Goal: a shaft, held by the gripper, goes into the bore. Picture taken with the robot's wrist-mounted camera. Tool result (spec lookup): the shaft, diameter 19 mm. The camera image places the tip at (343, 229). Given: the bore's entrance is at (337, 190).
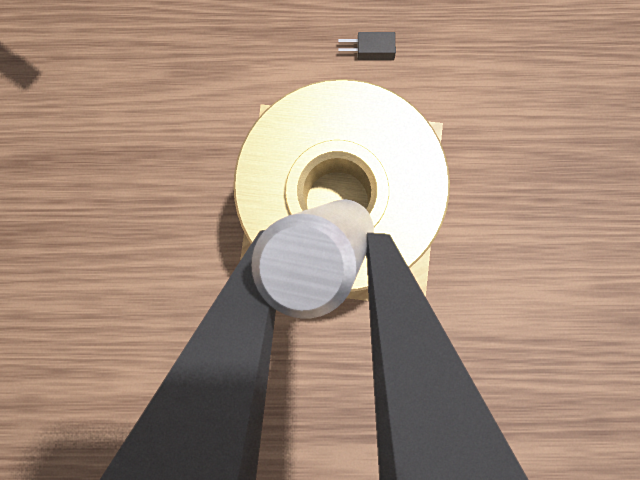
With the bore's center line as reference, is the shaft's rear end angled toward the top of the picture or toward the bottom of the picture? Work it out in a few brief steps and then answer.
Tip at (343, 229)
50 mm back along its center line: (322, 249)
If it were straight, that would be at (345, 203)
The difference has a component of 44.9 px toward the bottom of the picture
At about 4.45 px/mm, that's 44.9 / 4.45 = 10.1 mm
Its rear end leans asin(10.1 / 50) = 12° that way, so its tip points toward the top of the picture
Answer: down
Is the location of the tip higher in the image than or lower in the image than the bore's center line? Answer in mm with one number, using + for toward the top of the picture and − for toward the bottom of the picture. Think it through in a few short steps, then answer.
Tip at (343, 229), bore at (337, 190)
Gap along the axis ≈ 10.1 mm
Pushed straight in, it lands at (343, 233)
Its miss has a component of 42.7 px toward the bottom of the picture
Scale that way ≈ 2.97 px/mm
Offset = 42.7 / 2.97 = 14.4 mm
Answer: -14.4
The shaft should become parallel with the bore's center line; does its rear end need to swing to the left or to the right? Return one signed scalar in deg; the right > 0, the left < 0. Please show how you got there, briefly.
Tip at (343, 229)
50 mm back along its center line: (322, 249)
If it were straight, that would be at (345, 203)
The difference has a component of 23.7 px to the left
At about 4.48 px/mm, that's 23.7 / 4.48 = 5.3 mm
Its rear end leans asin(5.3 / 50) = 6° that way, so its tip points to the right
Answer: 6
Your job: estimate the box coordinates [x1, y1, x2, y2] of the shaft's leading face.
[320, 205, 367, 253]
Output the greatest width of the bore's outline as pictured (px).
69
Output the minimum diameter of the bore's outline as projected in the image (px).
67
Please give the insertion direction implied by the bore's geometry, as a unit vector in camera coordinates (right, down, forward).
[0.04, 0.10, 0.99]
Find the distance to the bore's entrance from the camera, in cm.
18.4 cm
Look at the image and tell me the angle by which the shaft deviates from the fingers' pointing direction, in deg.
28
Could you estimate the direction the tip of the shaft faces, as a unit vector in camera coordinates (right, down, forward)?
[0.14, -0.11, 0.98]
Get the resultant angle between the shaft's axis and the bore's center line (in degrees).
13
